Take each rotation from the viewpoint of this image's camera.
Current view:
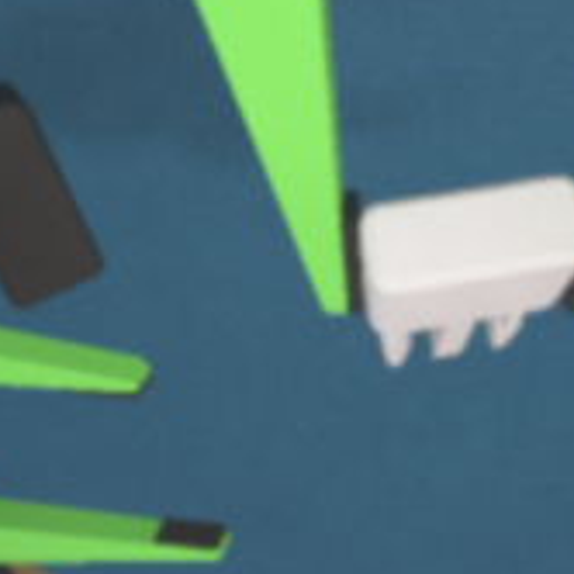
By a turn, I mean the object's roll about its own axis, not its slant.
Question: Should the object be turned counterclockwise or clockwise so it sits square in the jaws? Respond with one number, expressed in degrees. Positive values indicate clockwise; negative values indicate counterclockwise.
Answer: 11
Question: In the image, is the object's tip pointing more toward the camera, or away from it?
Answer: Away
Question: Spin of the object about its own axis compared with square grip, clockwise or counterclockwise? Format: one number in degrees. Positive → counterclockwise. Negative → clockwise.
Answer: 11
